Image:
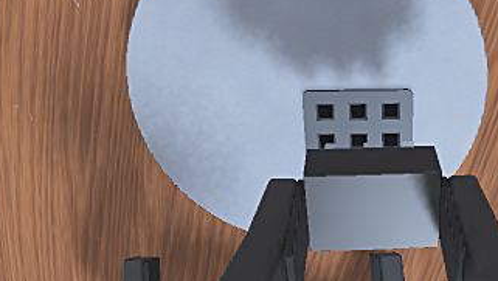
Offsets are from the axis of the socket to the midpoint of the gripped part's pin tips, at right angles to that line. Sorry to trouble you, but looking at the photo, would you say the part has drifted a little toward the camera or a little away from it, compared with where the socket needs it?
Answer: toward
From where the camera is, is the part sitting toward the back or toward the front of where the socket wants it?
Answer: front
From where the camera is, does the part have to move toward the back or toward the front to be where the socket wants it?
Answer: back
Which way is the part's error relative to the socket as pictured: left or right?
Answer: Right
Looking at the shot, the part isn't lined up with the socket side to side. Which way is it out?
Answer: Right
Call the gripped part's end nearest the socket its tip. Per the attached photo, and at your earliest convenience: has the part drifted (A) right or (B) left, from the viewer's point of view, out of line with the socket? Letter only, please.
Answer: A
